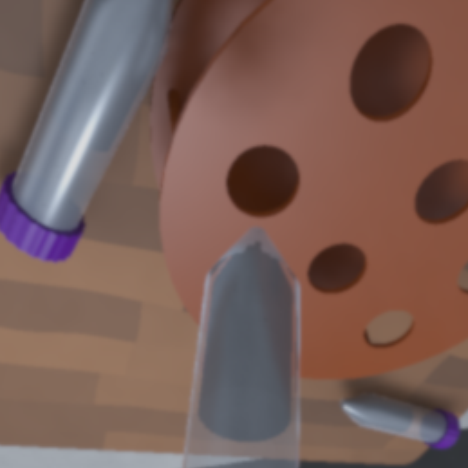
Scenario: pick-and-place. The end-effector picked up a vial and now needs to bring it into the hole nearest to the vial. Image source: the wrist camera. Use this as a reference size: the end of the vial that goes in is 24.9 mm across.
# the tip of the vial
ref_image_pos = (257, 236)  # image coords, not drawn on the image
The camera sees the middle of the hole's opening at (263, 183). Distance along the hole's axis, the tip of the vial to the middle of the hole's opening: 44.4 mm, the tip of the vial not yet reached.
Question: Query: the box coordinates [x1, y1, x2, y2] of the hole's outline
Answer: [226, 145, 299, 217]
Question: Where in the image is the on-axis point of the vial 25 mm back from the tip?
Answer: (252, 300)
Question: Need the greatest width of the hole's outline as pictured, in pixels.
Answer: 75
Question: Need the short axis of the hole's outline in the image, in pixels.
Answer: 71
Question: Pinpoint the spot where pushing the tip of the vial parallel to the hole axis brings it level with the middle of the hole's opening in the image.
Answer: (235, 140)
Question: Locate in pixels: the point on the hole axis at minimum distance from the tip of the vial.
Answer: (285, 276)
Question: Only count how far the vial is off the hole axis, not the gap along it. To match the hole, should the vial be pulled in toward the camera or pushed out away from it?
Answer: Pushed out
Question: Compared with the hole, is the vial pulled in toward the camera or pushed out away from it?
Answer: Pulled in
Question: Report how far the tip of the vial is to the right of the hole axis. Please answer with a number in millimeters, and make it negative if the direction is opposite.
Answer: -6
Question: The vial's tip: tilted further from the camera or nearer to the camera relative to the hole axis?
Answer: Further
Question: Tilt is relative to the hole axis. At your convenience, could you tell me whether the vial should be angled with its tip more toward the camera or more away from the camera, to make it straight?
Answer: Toward
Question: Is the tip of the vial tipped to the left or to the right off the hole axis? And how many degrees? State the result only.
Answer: 11° right
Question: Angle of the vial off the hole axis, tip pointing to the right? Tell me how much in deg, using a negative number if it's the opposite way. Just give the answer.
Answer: 11
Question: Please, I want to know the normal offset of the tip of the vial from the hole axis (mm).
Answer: 17
